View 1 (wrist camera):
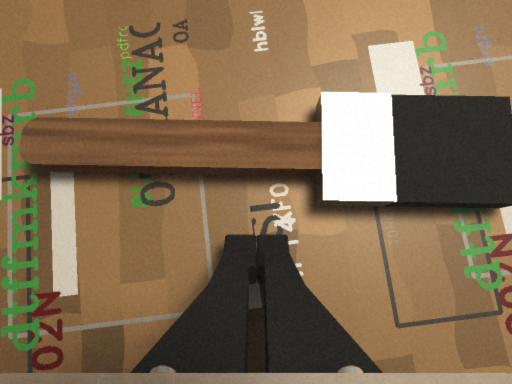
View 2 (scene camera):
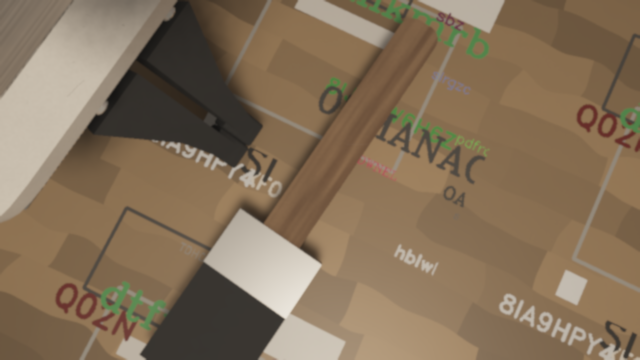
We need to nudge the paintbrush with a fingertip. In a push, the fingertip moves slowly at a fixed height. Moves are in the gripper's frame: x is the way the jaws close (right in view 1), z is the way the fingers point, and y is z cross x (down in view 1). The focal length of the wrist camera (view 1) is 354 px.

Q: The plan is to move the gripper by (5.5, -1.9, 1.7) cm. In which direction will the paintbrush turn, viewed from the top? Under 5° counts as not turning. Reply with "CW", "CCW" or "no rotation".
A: CCW
